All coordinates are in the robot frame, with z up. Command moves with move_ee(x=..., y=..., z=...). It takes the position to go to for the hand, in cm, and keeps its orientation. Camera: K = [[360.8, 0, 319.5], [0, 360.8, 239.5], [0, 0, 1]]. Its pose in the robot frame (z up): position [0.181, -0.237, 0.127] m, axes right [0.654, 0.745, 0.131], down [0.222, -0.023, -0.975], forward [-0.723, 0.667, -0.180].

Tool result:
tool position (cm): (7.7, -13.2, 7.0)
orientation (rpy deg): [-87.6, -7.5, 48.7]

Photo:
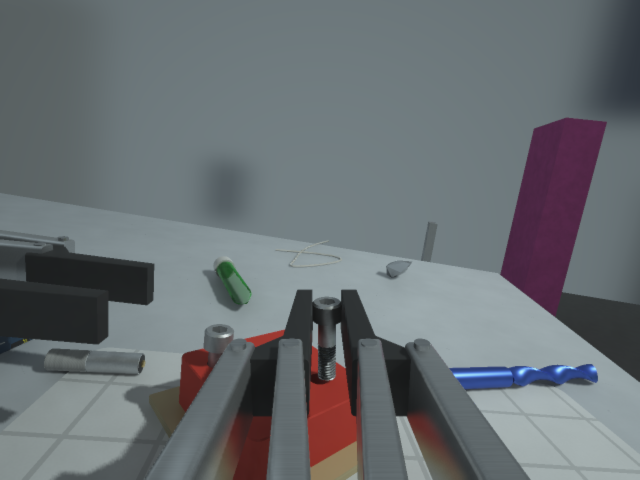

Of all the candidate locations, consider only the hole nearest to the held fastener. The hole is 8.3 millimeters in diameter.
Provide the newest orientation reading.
[-87.6, -7.5, 48.7]
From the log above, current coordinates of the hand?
(7.7, -13.2, 7.0)
